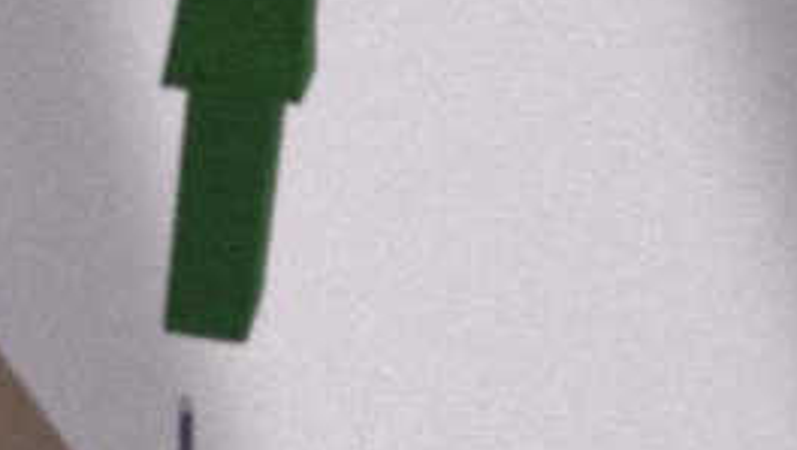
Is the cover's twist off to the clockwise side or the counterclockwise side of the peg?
clockwise
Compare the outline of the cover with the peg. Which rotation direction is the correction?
Counterclockwise
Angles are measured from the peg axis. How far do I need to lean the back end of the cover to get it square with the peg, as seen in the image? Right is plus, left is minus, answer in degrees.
-5.4°
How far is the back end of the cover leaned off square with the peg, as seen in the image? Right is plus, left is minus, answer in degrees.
5.4°
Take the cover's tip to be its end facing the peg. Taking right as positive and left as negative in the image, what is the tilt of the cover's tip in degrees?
-5.4°
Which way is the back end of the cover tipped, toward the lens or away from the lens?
Toward the lens
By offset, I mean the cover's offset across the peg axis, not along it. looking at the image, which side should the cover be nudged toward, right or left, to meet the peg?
left
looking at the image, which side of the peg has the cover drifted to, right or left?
right
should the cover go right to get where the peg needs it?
no
